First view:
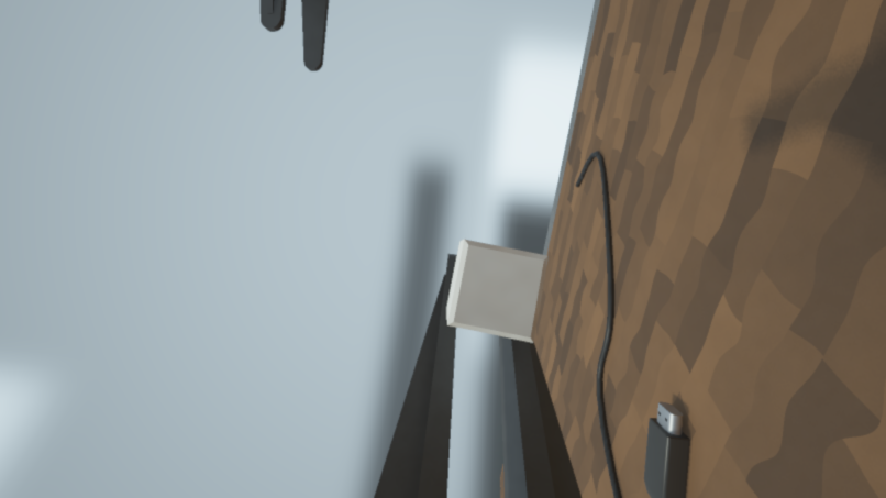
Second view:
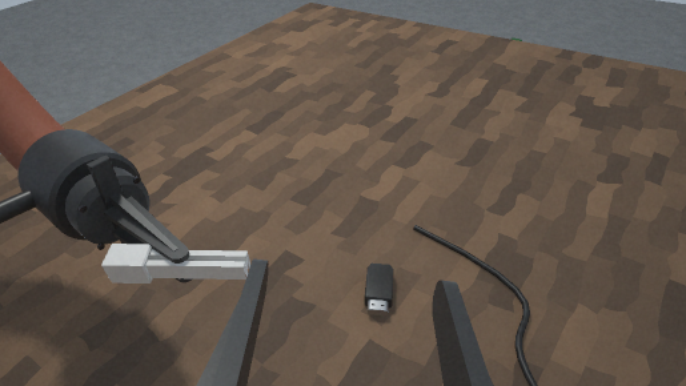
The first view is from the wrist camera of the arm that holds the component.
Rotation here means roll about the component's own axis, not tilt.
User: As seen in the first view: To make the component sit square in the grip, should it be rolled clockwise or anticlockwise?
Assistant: Anticlockwise
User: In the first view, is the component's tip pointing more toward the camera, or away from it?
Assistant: Away
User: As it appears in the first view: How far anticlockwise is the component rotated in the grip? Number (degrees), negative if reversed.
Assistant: -5
